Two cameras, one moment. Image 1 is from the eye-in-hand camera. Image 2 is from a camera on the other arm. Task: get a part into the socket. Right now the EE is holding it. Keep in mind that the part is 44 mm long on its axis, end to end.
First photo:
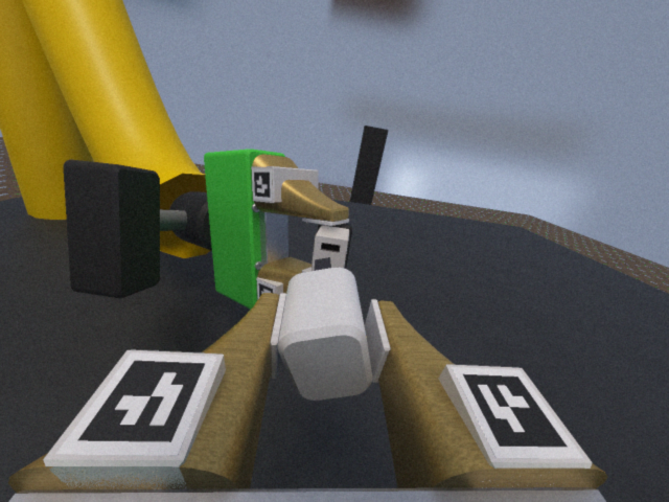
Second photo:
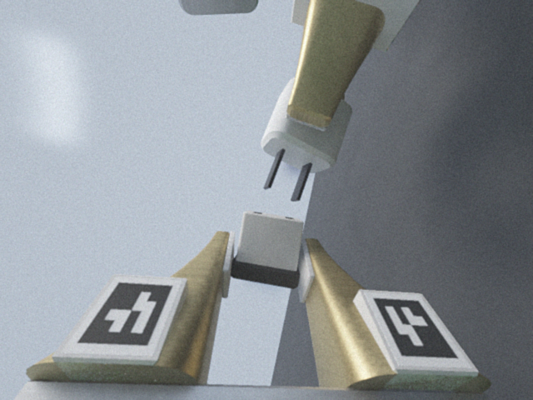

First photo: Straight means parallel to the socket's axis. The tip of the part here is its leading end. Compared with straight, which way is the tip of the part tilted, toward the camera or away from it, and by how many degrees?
Toward the camera, 10°
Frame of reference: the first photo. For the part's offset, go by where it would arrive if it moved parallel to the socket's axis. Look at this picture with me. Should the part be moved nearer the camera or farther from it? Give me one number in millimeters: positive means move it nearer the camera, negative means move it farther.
+1.6 mm
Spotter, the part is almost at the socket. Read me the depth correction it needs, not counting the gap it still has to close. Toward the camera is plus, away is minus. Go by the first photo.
+1.6 mm
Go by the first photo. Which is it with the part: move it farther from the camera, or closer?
Move it closer to the camera, 1.6 mm.
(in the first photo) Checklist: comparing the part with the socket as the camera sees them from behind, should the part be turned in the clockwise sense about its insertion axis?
Yes
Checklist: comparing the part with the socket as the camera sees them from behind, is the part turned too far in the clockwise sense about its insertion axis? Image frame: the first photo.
No
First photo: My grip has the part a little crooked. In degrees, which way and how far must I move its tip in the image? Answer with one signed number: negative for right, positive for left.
-11°
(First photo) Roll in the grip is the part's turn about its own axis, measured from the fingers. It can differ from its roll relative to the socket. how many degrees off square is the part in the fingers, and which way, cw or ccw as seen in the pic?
17° ccw
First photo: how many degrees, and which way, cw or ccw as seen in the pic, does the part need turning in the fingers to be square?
17° cw
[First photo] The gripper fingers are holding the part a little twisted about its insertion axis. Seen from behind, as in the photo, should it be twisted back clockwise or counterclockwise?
Clockwise
